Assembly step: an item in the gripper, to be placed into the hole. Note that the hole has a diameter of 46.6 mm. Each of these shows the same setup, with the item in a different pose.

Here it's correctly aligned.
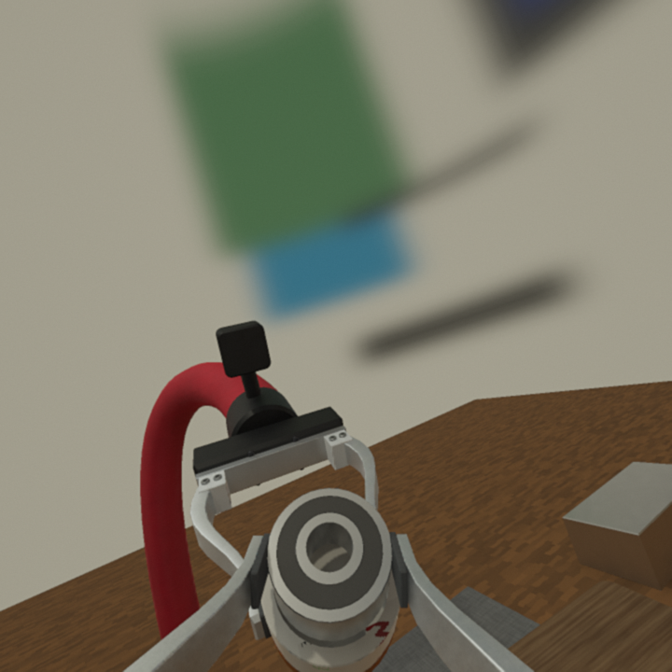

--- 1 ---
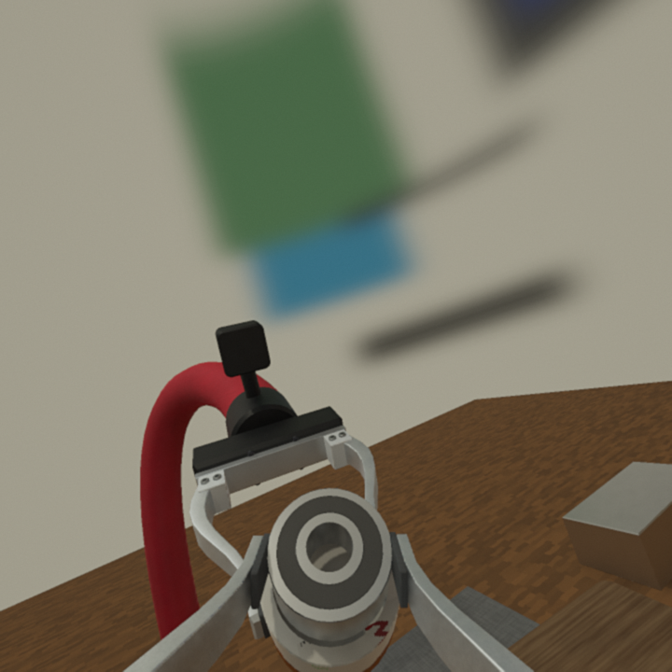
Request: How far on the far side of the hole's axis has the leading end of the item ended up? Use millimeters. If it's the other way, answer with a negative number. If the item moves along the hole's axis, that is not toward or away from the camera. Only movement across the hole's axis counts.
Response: -0.1
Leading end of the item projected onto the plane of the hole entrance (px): (330, 572)

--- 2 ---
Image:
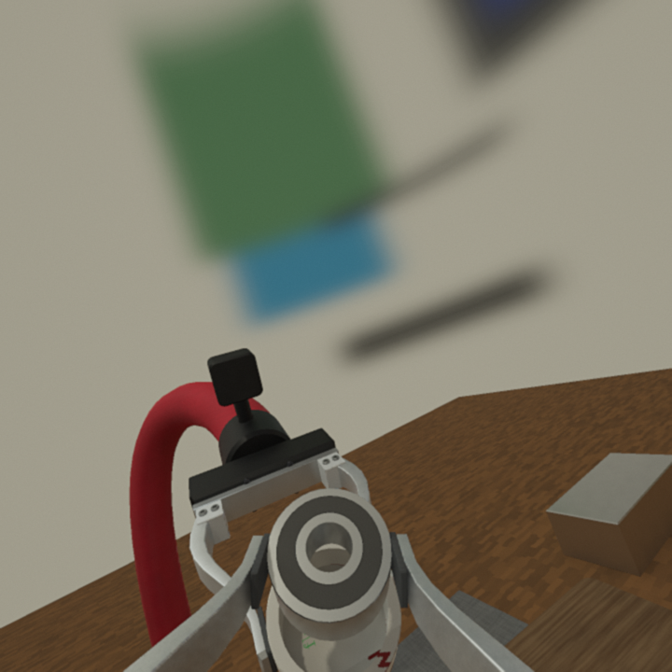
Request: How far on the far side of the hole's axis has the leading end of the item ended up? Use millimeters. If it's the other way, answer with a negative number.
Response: 4.8
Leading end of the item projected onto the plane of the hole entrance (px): (332, 593)

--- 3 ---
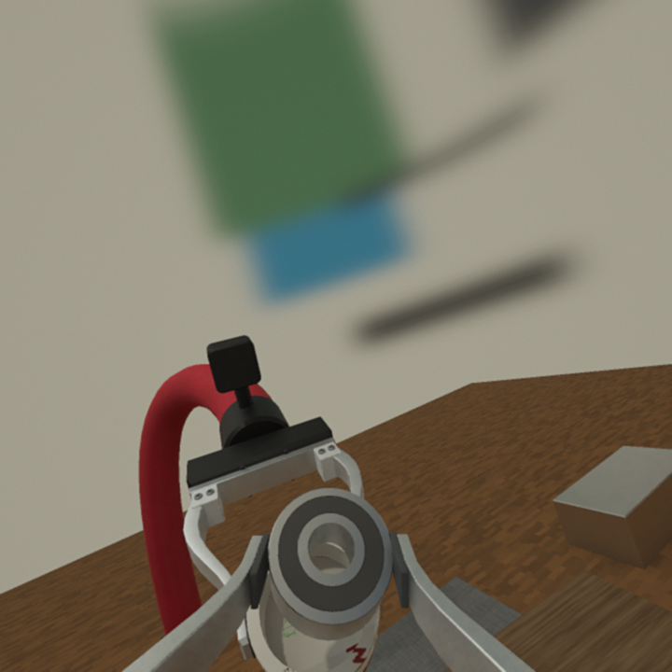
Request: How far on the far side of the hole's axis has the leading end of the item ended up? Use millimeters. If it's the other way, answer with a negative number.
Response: 3.0
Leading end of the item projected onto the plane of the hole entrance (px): (329, 588)
